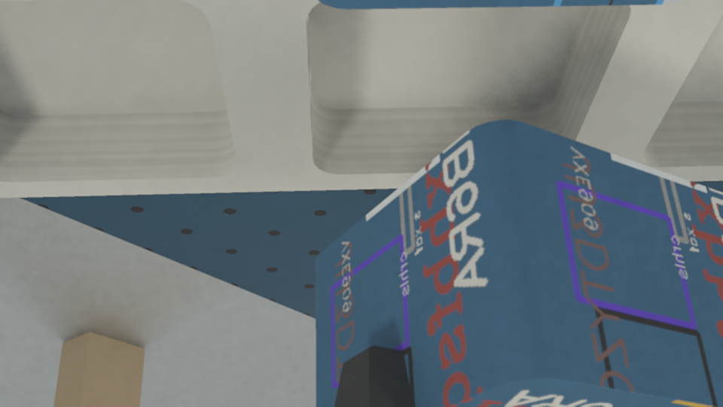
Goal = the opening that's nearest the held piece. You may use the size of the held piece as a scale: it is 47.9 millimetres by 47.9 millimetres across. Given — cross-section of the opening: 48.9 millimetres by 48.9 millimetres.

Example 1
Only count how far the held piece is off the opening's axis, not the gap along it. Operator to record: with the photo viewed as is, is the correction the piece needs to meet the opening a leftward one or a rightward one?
Leftward
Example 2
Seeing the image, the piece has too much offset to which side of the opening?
The right
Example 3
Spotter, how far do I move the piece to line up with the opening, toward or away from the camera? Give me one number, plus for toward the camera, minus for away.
-0.7 mm
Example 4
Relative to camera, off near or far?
Near
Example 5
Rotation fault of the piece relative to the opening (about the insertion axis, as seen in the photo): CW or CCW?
CW
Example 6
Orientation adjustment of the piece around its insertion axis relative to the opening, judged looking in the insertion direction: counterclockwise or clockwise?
counterclockwise
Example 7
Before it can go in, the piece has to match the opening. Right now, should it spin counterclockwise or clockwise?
counterclockwise
